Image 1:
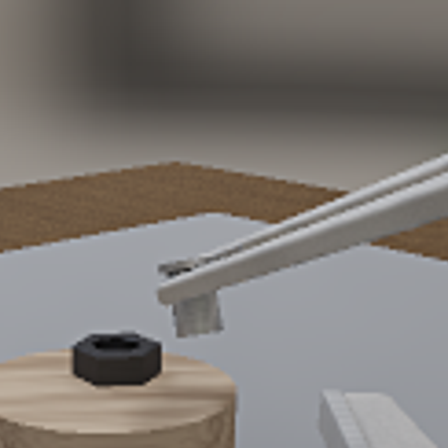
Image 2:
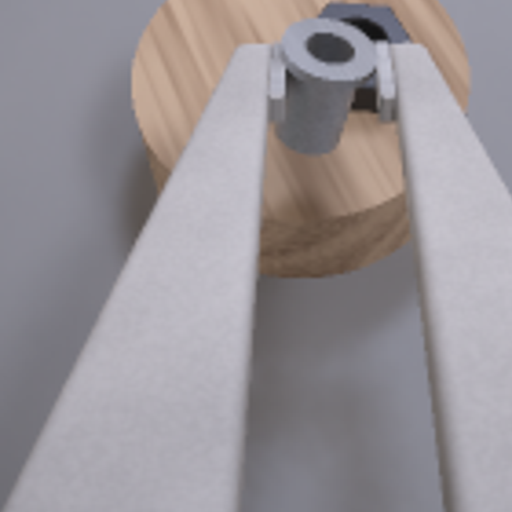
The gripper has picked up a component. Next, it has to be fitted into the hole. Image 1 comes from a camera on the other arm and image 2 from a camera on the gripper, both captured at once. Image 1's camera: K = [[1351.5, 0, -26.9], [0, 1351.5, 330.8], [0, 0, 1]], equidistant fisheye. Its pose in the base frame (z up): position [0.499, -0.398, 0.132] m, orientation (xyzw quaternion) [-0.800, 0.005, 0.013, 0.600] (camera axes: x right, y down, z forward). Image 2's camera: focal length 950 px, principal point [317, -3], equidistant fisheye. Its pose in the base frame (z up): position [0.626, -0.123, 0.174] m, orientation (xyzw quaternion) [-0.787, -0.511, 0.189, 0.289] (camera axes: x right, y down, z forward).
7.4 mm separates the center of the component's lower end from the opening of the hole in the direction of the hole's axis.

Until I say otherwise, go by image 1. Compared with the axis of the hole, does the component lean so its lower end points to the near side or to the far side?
Near side
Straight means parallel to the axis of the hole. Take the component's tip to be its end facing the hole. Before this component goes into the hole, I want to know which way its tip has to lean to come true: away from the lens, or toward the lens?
Away from the lens
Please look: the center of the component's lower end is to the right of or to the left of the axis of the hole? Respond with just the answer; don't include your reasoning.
Right
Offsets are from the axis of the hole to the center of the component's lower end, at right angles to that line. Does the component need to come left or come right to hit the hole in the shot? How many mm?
Left, 20.6 mm
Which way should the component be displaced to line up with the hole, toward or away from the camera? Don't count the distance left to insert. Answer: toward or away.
away
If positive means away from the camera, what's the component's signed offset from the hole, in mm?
-15.5 mm
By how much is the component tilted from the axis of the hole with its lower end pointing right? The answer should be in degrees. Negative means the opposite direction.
10.2
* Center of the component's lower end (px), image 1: [200, 334]
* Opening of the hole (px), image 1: [116, 344]
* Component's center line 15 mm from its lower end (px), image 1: [189, 272]
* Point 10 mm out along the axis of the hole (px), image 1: [116, 305]
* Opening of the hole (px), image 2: [356, 43]
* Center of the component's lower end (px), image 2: [307, 131]
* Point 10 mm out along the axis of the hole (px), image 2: [357, 8]
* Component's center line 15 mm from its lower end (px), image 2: [326, 62]
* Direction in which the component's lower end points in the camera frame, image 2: [-0.20, 0.80, 0.56]
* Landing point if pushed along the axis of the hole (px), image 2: [308, 153]
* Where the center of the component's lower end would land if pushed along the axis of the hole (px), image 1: [199, 363]
